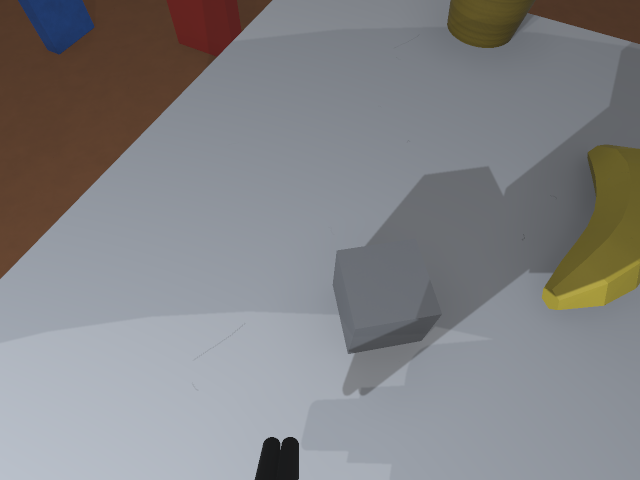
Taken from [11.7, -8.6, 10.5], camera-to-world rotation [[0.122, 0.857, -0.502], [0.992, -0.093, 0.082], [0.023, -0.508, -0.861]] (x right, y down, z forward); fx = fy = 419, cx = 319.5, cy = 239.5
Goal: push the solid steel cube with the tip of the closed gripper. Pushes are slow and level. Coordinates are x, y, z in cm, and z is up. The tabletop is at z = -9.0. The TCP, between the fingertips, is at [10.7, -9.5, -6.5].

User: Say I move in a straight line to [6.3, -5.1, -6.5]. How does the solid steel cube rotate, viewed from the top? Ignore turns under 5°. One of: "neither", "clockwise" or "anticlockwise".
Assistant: neither
